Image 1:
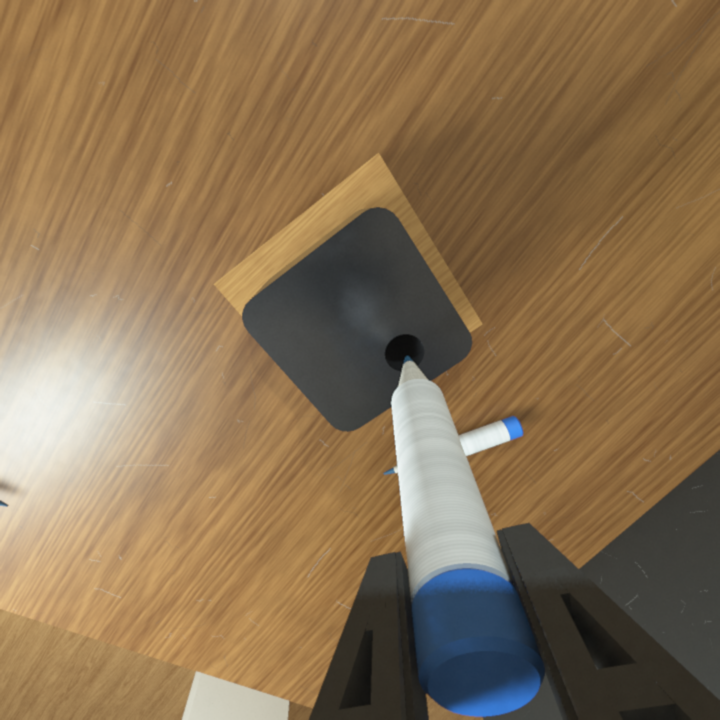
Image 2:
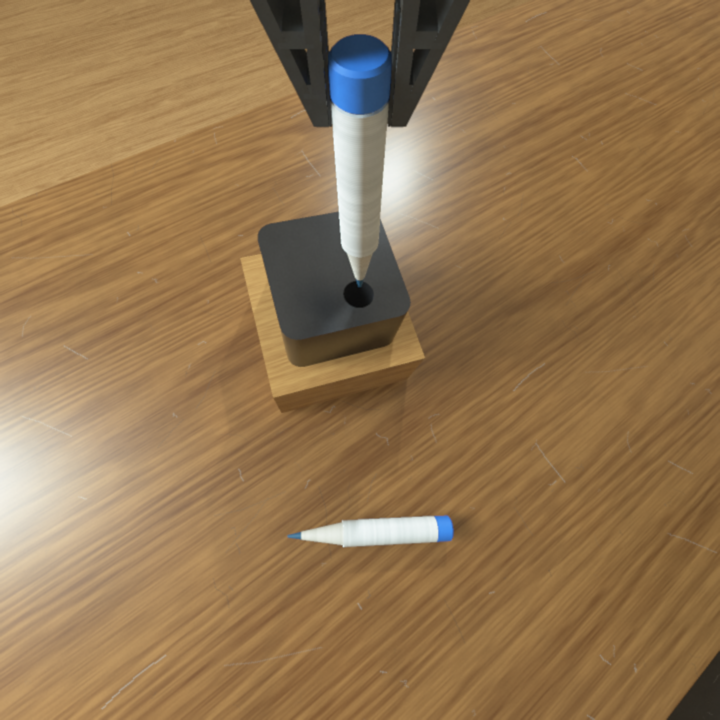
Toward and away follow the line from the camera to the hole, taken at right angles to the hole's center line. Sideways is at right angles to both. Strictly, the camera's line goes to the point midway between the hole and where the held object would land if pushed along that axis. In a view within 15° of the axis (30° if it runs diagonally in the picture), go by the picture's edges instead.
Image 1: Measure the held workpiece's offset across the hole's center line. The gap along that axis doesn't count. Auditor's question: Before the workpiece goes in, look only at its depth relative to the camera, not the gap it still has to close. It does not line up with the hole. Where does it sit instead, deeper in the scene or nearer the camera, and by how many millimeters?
Nearer the camera, 0.9 mm
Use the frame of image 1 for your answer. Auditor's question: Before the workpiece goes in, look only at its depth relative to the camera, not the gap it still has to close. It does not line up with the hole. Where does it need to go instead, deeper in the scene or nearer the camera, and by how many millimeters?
Deeper in the scene, 0.9 mm
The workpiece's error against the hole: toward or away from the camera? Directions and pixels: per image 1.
Toward
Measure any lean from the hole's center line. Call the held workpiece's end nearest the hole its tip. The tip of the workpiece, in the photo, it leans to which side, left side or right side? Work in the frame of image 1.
right
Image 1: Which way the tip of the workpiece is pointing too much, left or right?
It points too much to the right.
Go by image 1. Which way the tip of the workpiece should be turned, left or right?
It should be turned to the left.
